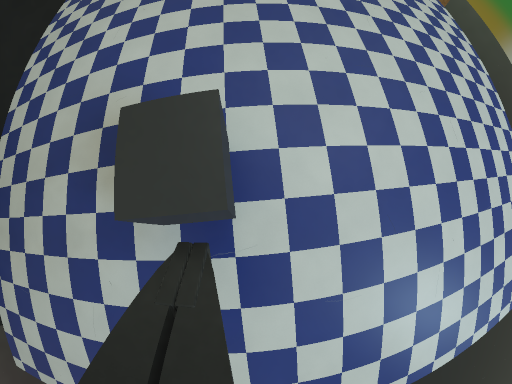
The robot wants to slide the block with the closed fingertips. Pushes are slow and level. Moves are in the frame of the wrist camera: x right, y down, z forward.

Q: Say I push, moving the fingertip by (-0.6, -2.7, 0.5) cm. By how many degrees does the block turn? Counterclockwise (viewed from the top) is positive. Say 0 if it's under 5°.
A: 0

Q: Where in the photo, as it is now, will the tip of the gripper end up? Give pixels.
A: (185, 199)

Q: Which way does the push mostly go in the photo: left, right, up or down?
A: up
